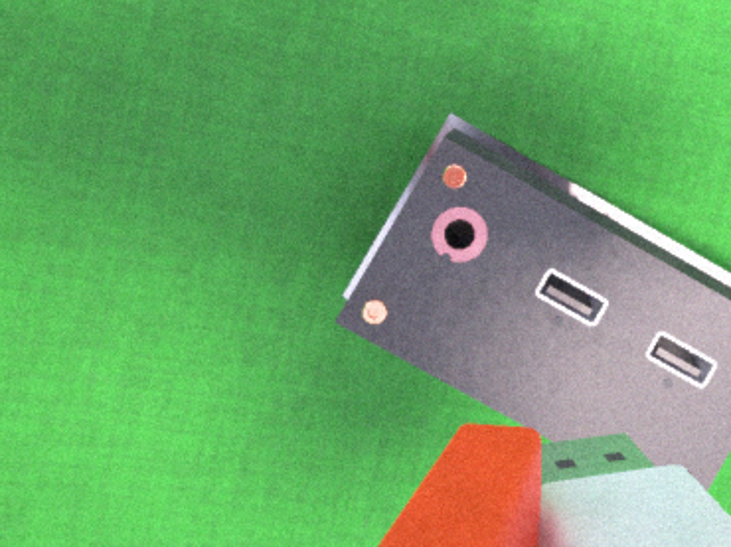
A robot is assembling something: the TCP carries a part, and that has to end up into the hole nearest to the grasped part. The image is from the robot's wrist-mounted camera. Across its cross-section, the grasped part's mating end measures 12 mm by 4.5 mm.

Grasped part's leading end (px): (574, 459)
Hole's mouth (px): (571, 297)
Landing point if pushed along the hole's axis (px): (557, 287)
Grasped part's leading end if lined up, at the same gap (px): (600, 476)
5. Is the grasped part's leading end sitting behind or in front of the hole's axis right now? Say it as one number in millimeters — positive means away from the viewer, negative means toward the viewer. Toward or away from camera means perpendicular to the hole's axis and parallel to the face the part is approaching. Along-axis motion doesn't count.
-2.3
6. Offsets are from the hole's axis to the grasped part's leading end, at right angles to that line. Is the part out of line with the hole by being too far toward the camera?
Yes
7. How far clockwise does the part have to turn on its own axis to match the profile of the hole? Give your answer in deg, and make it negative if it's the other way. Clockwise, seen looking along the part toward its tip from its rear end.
+30
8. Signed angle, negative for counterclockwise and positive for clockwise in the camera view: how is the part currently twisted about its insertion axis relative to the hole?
-30°
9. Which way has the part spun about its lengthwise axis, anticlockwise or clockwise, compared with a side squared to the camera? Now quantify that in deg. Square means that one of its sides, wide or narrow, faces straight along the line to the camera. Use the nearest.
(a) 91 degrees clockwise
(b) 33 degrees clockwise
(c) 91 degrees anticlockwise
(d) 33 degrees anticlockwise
b
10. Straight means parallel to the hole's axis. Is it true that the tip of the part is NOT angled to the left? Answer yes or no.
no
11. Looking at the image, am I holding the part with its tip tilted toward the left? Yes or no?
Yes
